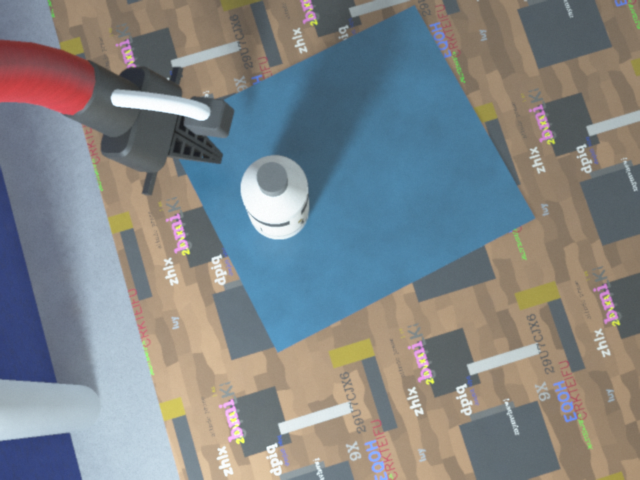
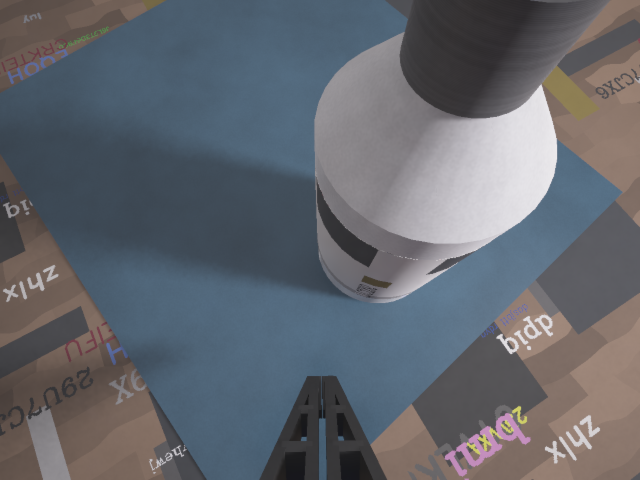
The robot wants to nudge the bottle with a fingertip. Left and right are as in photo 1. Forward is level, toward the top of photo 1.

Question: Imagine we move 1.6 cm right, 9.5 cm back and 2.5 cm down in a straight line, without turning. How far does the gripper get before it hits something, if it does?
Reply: All the way
